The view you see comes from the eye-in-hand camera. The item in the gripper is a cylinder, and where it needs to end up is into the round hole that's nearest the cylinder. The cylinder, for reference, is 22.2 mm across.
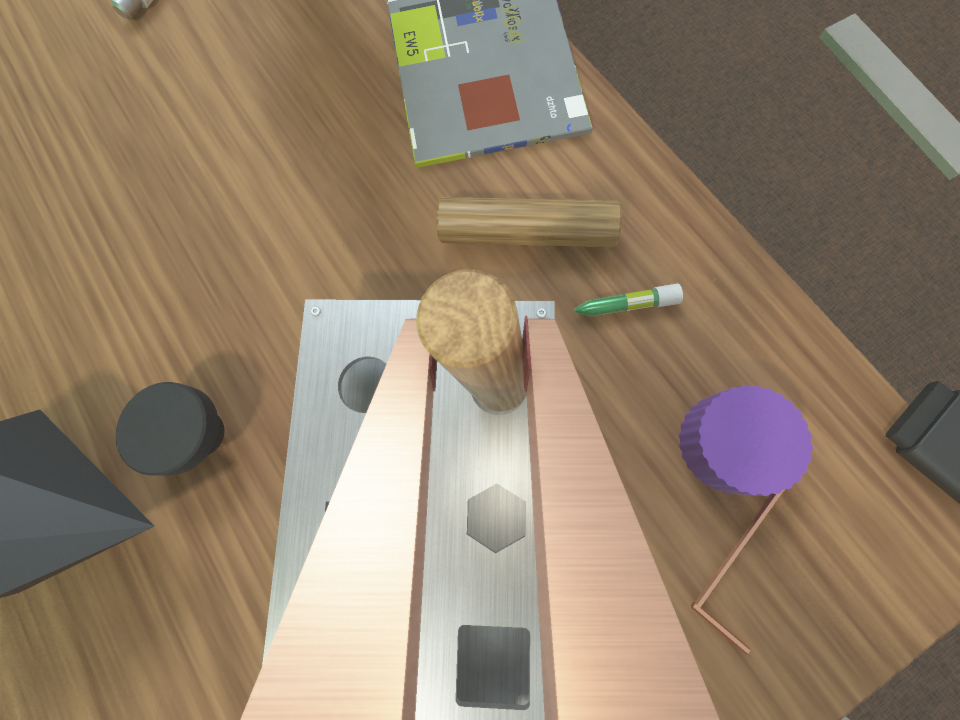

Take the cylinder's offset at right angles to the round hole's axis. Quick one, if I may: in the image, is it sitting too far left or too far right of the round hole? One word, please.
right
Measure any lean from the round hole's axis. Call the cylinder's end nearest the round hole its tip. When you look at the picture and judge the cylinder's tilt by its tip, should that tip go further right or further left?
The tip should go further left.
